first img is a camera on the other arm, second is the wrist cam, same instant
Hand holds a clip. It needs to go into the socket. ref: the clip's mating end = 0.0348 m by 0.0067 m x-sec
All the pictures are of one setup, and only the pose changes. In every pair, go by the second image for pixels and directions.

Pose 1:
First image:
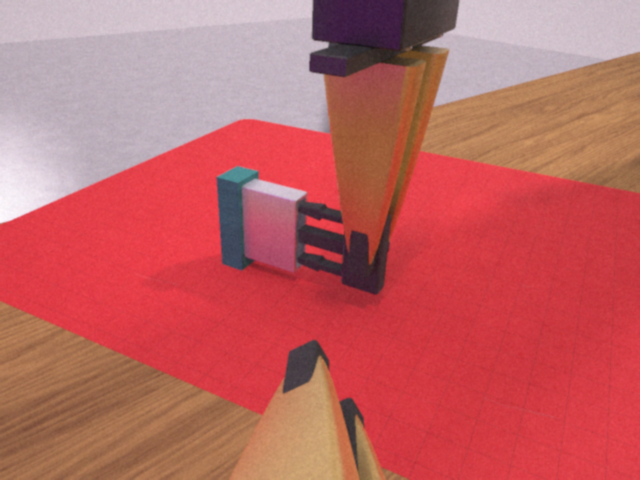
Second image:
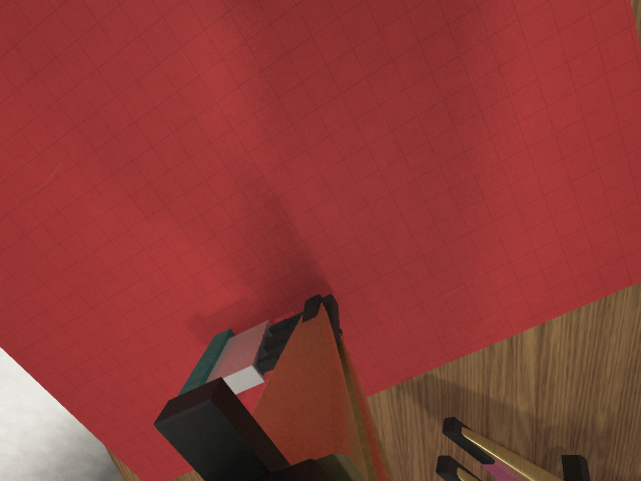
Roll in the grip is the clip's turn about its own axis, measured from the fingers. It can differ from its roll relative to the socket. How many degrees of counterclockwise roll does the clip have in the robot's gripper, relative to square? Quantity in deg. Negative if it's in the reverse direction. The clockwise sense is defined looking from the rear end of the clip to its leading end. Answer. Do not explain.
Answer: 0.0
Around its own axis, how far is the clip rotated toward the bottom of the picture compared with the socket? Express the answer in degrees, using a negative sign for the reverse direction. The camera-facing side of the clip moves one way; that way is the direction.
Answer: 0.0
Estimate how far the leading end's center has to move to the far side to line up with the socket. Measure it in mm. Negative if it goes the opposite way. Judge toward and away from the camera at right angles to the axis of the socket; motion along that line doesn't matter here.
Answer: 0

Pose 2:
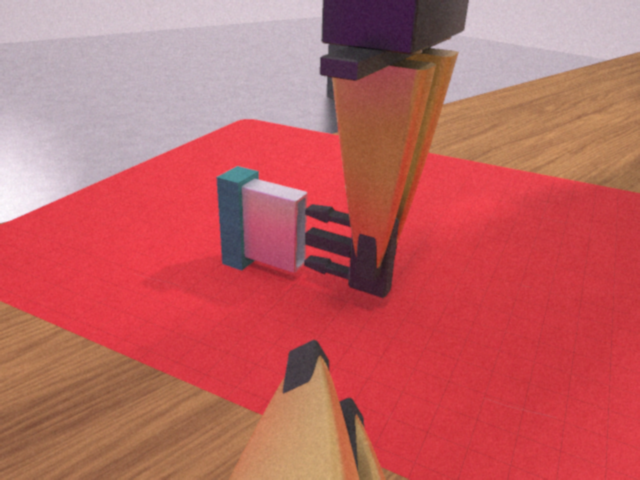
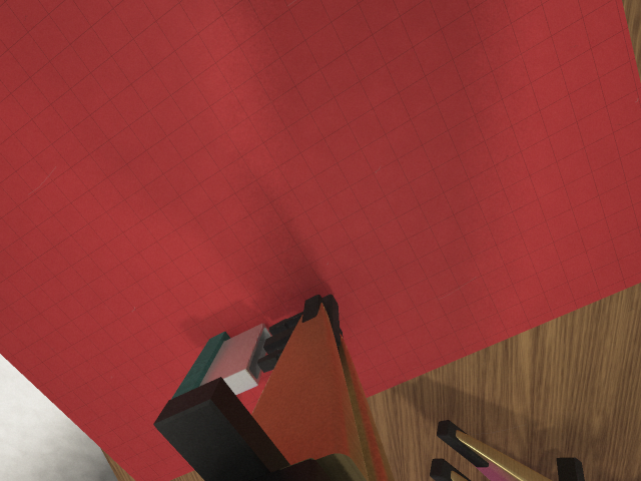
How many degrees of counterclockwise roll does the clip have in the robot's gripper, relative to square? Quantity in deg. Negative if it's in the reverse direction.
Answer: 0.0
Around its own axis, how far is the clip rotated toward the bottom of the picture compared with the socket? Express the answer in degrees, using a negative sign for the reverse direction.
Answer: 0.0
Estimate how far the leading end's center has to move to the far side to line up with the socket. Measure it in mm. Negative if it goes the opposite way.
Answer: 0

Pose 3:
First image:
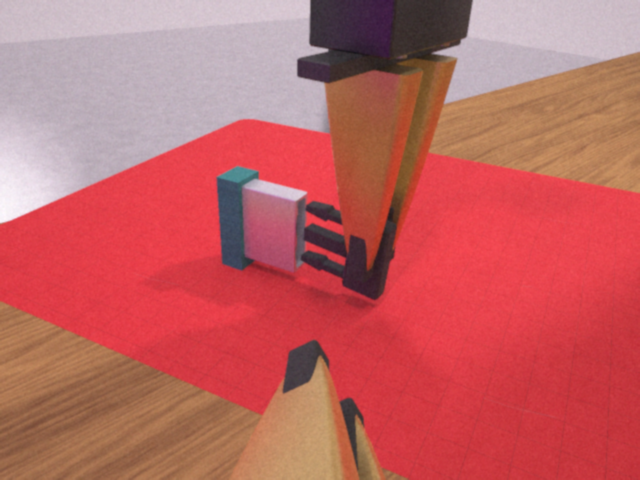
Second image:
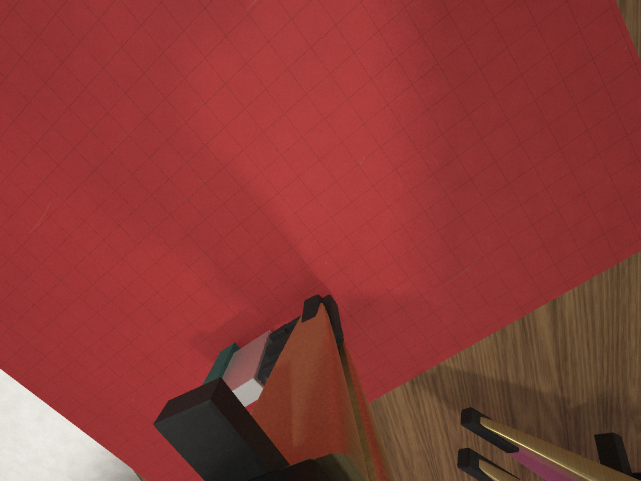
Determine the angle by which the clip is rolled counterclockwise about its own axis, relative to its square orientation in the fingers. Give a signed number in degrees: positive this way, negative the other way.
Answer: -0.5
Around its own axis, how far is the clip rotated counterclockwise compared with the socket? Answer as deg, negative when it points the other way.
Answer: 0.0
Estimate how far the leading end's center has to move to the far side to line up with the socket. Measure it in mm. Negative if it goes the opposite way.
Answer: 2
